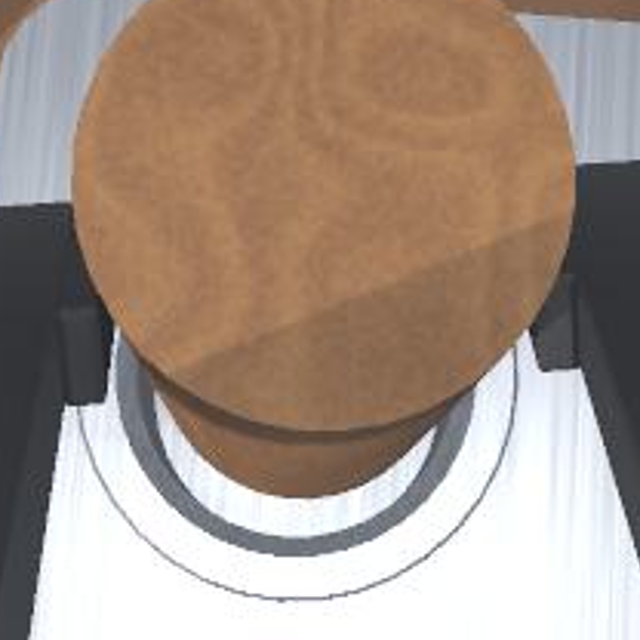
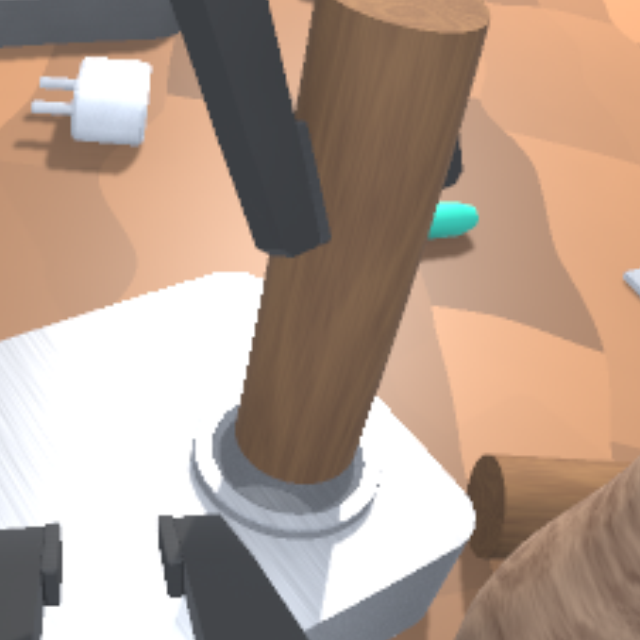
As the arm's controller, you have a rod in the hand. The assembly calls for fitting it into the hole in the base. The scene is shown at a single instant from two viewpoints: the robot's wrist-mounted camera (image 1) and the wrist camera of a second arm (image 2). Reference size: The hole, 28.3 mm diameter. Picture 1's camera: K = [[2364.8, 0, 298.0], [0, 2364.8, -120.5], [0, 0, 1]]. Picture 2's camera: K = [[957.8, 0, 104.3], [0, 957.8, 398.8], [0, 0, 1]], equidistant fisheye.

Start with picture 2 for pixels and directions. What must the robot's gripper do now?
It's lined up and straight, so push it straight in.
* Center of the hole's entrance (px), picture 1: (295, 369)
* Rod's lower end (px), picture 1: (301, 351)
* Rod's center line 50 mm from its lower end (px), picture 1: (310, 279)
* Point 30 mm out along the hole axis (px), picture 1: (294, 335)
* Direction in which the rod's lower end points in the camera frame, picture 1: [-0.01, 0.29, 0.96]
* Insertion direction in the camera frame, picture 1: [0.00, 0.28, 0.96]
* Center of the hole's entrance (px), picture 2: (289, 451)
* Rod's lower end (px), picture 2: (296, 435)
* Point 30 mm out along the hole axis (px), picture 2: (319, 343)
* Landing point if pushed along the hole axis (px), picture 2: (290, 456)
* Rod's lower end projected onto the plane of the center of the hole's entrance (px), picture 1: (302, 358)
